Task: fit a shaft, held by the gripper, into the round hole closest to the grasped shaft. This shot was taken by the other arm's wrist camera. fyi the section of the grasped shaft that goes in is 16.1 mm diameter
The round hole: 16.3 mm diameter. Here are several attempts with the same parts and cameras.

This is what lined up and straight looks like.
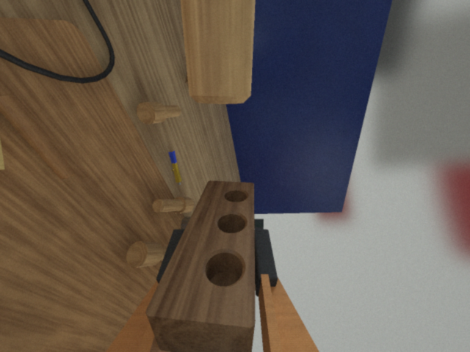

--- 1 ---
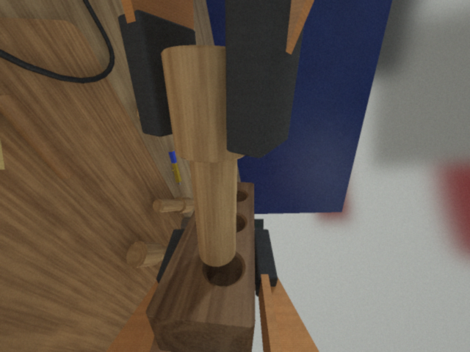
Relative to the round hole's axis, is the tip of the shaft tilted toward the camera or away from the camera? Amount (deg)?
0°
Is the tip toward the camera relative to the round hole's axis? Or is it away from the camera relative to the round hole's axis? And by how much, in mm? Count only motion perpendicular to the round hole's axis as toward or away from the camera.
Away, 5.2 mm
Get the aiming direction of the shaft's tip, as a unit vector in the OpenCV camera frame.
[-0.01, 0.90, 0.44]

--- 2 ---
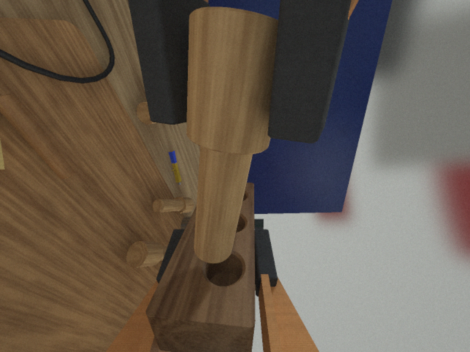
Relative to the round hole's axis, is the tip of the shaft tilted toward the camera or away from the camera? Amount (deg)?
Away, 3°
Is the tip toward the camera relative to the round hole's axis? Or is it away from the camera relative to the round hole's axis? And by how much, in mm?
Away, 3.2 mm
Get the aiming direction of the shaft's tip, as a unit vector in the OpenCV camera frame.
[-0.15, 0.87, 0.48]

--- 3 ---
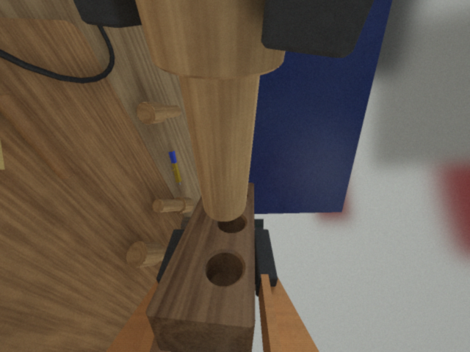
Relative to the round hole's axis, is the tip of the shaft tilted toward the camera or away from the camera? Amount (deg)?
Away, 20°
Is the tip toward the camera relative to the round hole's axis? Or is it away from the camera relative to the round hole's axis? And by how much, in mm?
Away, 5.0 mm
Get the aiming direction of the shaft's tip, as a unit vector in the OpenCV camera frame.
[-0.02, 0.69, 0.72]

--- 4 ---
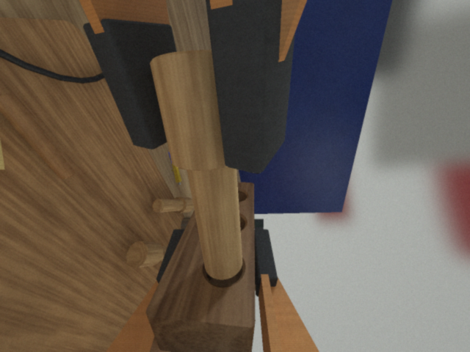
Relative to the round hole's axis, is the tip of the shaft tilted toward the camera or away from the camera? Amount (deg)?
Toward, 3°
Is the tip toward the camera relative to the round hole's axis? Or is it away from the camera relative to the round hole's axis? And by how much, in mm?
0.0 mm
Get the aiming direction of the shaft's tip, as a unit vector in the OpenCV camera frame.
[0.06, 0.91, 0.40]

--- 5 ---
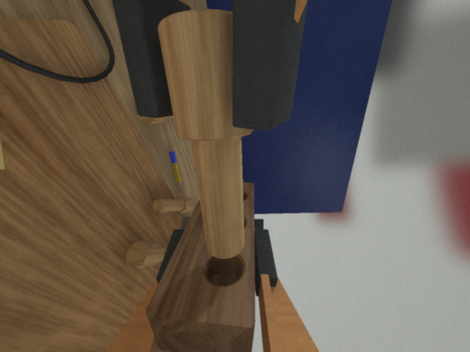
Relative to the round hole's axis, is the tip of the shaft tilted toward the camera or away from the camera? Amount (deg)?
Toward, 2°
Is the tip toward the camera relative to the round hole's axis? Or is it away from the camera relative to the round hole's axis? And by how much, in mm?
Away, 3.6 mm
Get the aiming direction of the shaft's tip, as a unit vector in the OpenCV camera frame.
[0.04, 0.91, 0.41]
